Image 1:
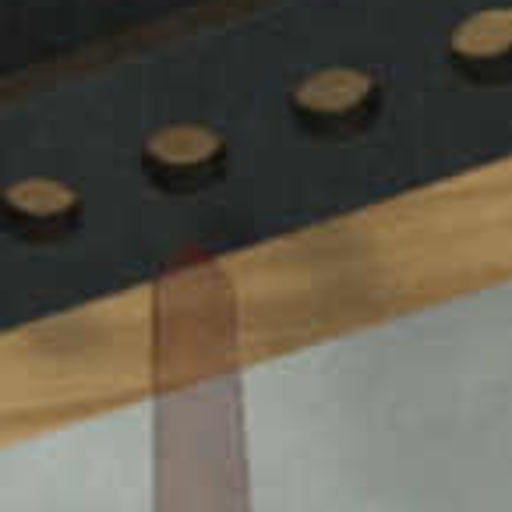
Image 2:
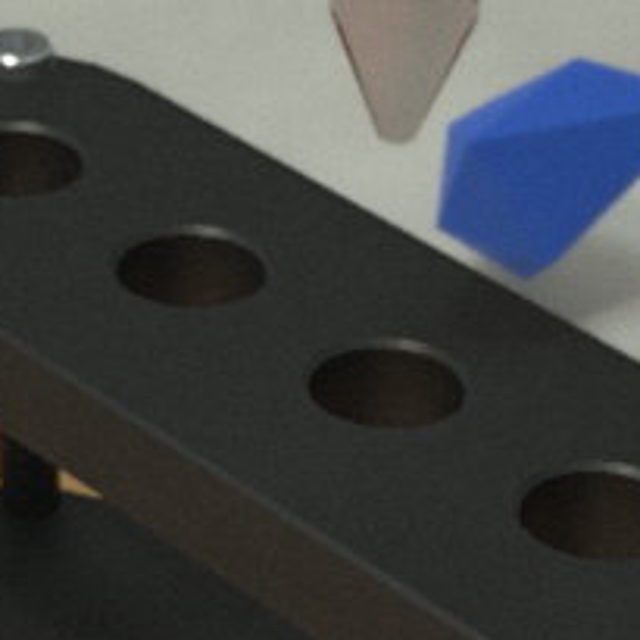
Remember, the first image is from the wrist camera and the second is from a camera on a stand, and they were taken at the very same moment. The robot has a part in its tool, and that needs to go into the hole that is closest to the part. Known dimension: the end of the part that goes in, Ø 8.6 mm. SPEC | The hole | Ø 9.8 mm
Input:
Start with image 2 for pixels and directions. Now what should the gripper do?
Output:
It's lined up and straight, so slide it straight in.
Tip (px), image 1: (191, 248)
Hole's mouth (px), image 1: (184, 163)
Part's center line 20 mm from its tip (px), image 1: (196, 372)
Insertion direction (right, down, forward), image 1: [0.00, -0.60, 0.80]
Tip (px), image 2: (396, 135)
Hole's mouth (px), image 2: (387, 382)
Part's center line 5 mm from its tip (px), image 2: (401, 55)
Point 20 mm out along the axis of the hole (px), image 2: (405, 78)
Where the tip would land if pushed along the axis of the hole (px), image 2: (381, 380)
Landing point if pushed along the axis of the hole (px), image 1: (186, 161)
